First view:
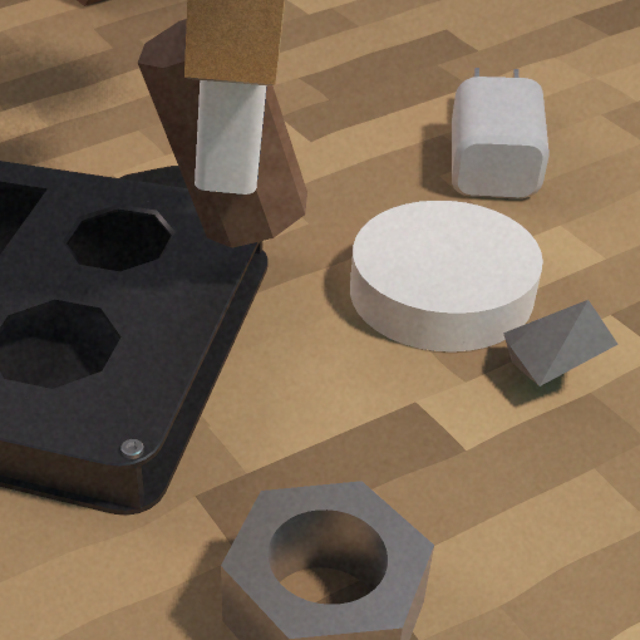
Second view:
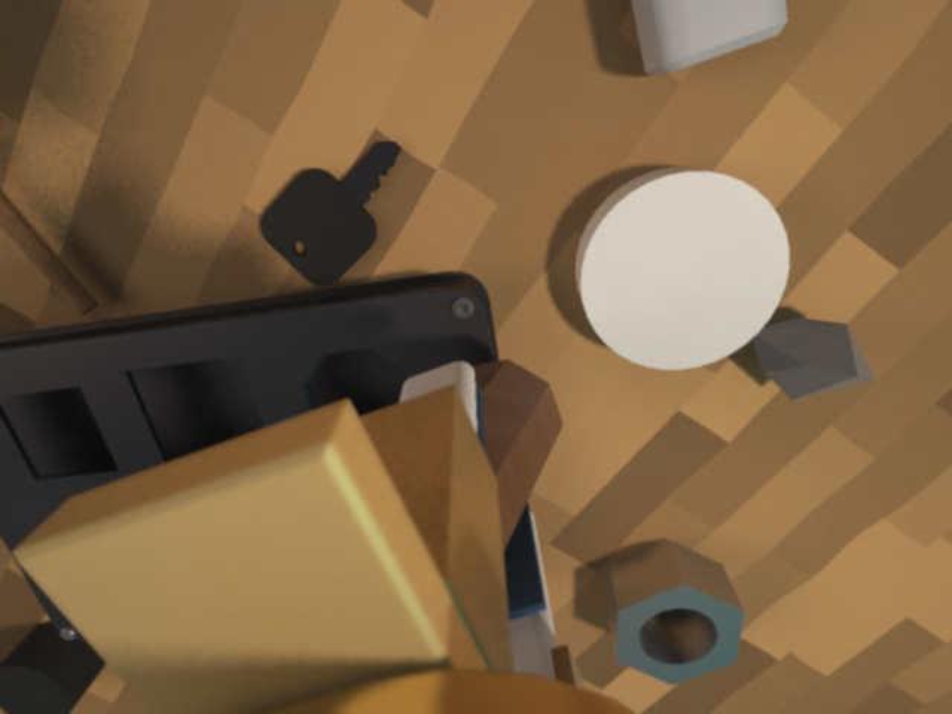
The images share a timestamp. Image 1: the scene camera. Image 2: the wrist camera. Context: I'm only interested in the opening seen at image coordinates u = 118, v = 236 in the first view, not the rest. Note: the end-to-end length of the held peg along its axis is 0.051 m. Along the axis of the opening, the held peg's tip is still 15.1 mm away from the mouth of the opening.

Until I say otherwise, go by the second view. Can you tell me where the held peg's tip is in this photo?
(505, 411)
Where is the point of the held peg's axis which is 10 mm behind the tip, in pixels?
(491, 433)
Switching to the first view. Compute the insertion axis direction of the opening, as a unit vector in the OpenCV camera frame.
[0.07, 0.71, 0.70]
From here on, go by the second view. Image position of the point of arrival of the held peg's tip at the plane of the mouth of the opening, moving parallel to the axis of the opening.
(506, 385)
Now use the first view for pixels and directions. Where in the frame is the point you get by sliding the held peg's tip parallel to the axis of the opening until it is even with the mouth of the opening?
(257, 261)
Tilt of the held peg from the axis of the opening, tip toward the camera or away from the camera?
Toward
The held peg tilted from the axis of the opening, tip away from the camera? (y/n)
No
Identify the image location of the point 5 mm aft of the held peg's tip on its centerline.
(251, 199)
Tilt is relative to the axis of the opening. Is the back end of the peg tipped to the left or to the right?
left
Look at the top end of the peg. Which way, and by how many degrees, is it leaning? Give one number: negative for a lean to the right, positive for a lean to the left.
+17°
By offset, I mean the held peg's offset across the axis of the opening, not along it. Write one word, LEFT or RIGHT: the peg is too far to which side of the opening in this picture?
RIGHT
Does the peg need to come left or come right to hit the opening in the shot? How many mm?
Left, 38.1 mm
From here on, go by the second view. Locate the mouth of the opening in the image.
(359, 399)
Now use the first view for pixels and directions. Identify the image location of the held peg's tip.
(257, 215)
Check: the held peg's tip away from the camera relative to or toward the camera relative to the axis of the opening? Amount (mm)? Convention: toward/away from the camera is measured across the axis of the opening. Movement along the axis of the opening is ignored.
Toward, 14.8 mm
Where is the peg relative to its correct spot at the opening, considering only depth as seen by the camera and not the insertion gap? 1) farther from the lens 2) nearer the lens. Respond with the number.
2
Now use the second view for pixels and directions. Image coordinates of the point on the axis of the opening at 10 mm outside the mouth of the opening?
(350, 417)
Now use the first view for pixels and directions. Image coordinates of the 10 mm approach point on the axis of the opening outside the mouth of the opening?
(115, 207)
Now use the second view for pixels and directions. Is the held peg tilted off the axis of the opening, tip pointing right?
Yes
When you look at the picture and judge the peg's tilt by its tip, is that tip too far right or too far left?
The tip is too far right.
